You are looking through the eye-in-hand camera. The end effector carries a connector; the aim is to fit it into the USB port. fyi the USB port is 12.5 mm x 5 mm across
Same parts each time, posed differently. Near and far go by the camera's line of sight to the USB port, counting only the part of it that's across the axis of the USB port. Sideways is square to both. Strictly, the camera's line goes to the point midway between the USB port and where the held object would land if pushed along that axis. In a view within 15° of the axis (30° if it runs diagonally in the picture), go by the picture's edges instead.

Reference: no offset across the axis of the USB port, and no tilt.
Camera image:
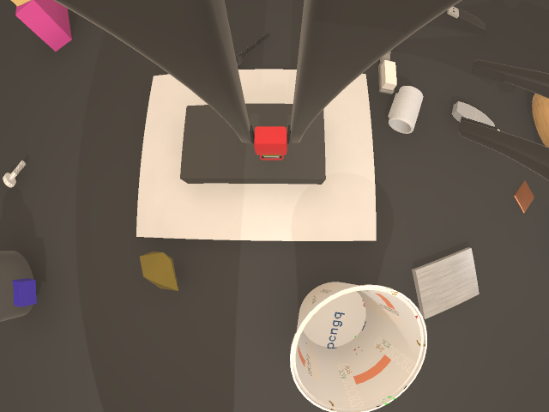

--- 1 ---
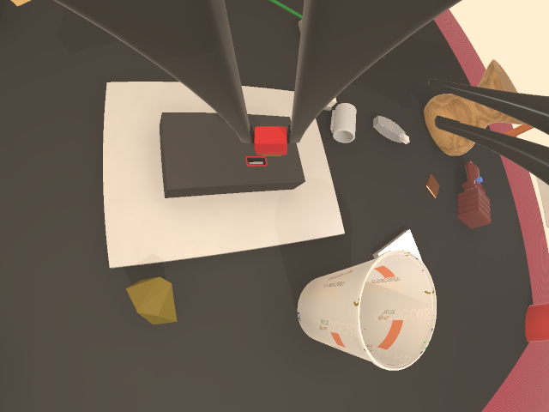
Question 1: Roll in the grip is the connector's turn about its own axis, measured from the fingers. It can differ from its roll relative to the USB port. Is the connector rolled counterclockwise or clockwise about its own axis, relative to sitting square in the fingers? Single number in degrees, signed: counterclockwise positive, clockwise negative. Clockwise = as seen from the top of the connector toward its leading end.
0

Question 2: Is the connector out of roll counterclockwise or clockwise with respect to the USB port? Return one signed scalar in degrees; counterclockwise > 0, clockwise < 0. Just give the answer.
-11

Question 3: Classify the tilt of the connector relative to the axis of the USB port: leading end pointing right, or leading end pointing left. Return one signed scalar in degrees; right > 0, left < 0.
13
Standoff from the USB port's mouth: 13.2 mm

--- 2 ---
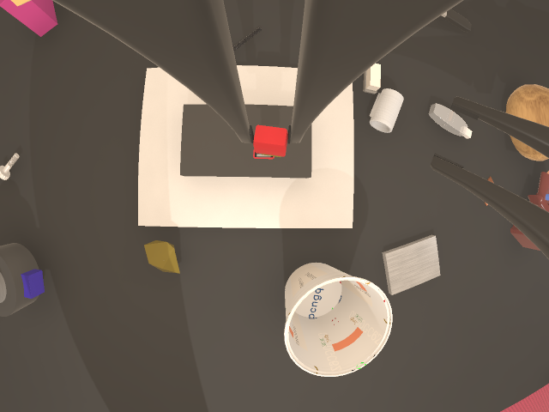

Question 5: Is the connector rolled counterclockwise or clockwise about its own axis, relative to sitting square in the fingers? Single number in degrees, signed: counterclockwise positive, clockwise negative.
-8

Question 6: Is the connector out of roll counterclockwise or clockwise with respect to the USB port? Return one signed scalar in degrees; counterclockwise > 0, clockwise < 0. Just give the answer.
-8

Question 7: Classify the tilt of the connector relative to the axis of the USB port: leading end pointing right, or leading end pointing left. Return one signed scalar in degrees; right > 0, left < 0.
6

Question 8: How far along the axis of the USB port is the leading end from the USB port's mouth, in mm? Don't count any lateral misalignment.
Can't tell exactly from nearly end-on: probably 18 to 40 mm. A look from the side would help.

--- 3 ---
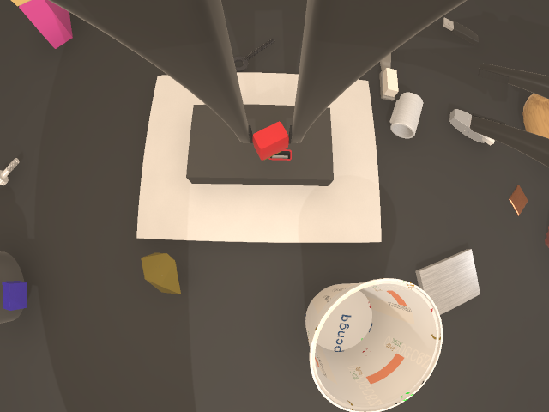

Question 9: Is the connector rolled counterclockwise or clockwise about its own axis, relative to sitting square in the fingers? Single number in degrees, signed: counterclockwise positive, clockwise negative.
28

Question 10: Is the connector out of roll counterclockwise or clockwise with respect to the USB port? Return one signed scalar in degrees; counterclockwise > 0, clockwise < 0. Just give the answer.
28

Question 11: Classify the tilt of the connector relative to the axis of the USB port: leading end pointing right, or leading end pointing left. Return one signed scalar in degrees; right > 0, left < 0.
3
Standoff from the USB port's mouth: 3.8 mm

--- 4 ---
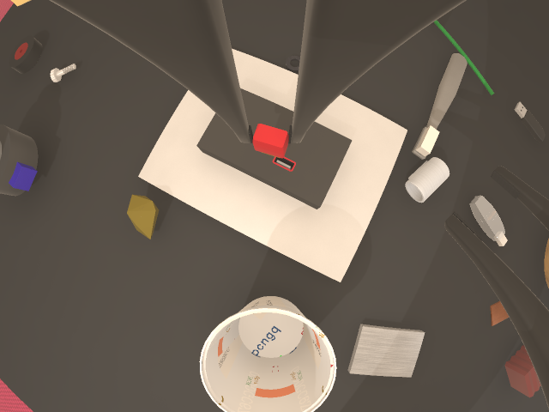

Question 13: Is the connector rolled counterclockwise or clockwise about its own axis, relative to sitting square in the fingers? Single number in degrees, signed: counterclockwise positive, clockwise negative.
-17

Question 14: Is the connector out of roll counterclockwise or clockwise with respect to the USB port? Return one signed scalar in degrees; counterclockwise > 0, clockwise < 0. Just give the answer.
9

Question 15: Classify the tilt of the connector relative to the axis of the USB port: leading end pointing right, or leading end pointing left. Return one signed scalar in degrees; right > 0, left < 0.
0

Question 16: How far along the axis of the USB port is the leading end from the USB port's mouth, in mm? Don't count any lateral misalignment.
Can't tell exactly from nearly end-on: probably 7 to 27 mm. A look from the side would help.

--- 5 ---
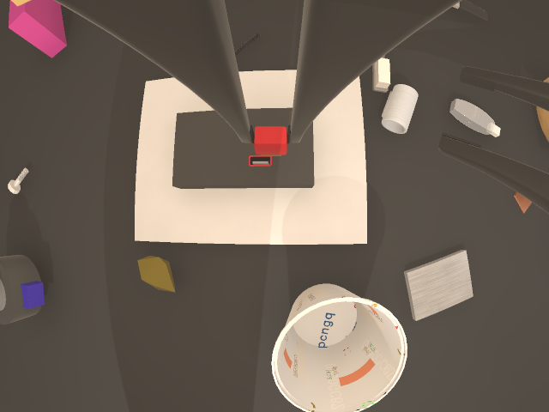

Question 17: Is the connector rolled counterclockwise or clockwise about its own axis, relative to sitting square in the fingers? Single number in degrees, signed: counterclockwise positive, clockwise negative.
0

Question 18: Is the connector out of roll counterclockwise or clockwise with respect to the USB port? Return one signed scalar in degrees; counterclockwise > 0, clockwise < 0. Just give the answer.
0

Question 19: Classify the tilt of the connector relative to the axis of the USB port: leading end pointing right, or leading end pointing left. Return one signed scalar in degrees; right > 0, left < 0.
-2

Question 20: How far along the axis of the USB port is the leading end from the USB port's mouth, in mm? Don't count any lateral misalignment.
Can't tell exactly from nearly end-on: probably 1 to 20 mm. A look from the side would help.

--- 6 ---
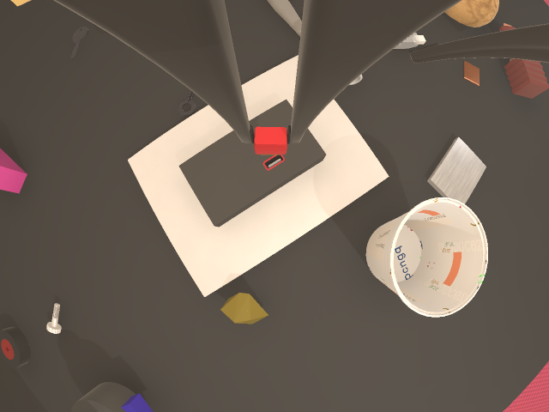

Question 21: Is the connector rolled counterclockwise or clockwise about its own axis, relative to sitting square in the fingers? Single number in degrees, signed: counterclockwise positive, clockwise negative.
0

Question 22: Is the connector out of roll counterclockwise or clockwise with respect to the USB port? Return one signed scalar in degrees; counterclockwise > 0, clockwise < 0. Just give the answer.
-34

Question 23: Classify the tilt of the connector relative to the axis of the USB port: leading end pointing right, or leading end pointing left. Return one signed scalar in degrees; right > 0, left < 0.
-1

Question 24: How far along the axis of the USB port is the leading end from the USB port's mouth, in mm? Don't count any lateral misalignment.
Can't tell exactly from nearly end-on: probably 18 to 39 mm. A look from the side would help.

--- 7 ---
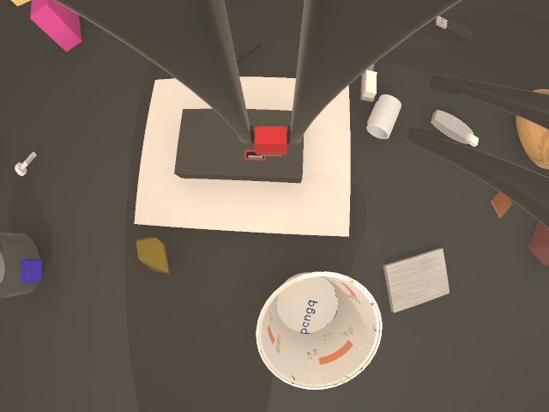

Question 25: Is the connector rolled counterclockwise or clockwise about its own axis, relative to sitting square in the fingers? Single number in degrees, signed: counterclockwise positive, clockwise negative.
0

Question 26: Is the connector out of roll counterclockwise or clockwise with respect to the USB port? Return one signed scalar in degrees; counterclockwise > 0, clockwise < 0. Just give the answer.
2

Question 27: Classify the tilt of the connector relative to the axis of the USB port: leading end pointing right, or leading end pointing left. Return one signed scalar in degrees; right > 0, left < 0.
0
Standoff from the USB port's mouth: 25.8 mm
